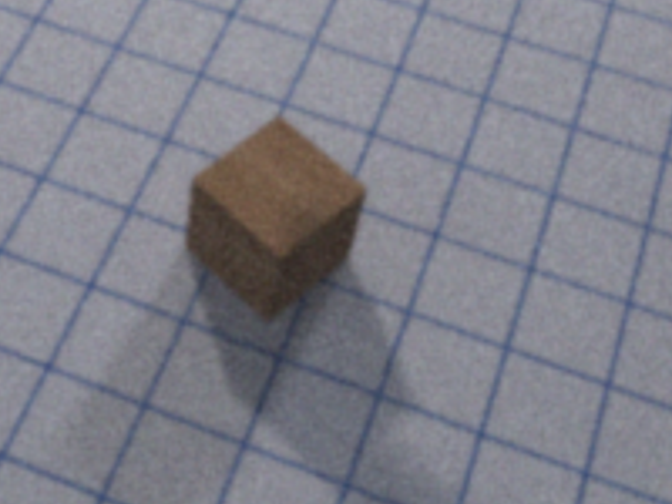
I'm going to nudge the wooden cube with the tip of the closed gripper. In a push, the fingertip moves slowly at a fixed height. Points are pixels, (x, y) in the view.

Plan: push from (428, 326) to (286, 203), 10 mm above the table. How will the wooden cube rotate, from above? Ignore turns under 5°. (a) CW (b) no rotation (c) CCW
c
